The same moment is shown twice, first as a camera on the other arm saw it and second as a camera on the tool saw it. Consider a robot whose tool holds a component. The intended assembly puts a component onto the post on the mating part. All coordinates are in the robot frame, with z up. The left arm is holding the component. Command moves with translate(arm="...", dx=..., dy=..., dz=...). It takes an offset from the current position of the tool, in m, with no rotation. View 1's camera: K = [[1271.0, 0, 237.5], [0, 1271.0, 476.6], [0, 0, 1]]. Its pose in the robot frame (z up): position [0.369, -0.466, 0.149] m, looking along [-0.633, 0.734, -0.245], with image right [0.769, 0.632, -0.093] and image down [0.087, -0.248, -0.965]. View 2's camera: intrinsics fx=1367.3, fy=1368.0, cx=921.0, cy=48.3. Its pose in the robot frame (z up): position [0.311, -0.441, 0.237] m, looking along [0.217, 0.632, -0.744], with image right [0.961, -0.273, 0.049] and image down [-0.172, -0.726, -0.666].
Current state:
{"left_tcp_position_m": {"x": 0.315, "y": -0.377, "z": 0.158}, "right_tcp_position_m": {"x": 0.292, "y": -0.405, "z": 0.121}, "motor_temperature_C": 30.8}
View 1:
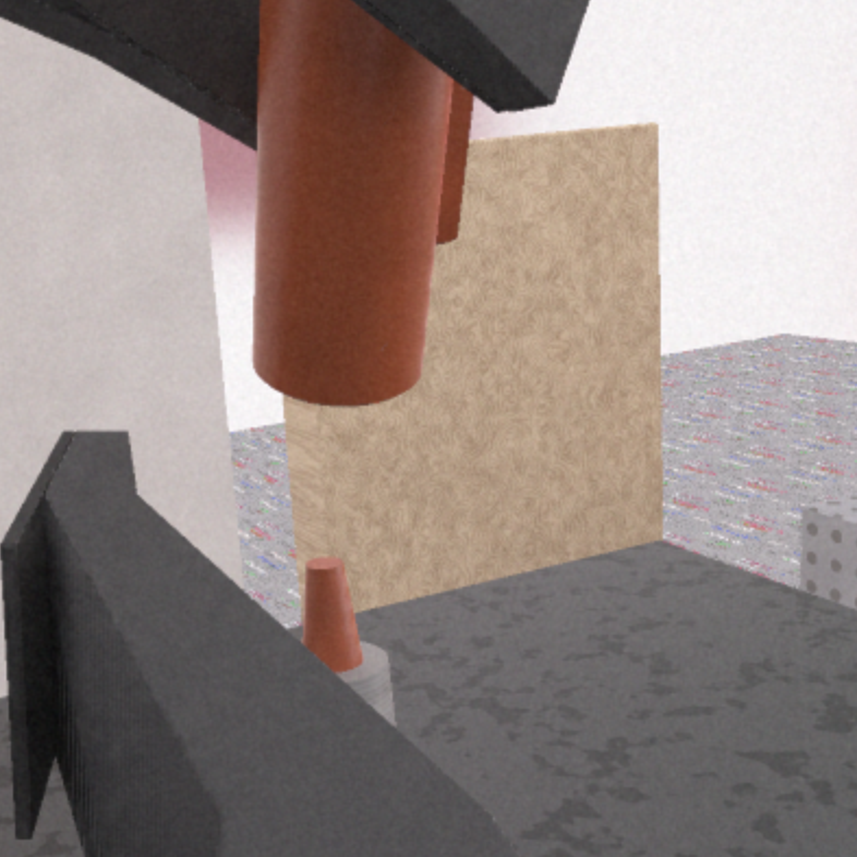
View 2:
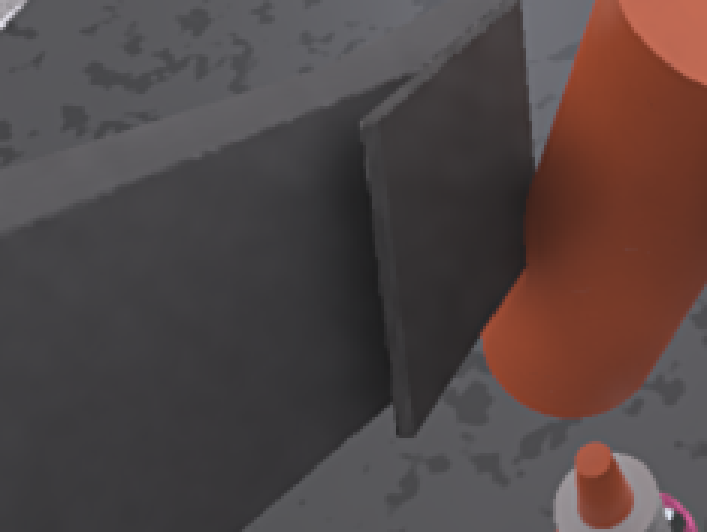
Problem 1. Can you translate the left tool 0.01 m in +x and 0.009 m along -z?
translate(arm="left", dx=0.010, dy=0.000, dz=-0.009)

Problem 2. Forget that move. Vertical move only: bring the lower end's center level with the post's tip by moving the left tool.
translate(arm="left", dx=0.000, dy=0.000, dz=-0.018)

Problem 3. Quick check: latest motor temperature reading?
30.8 C
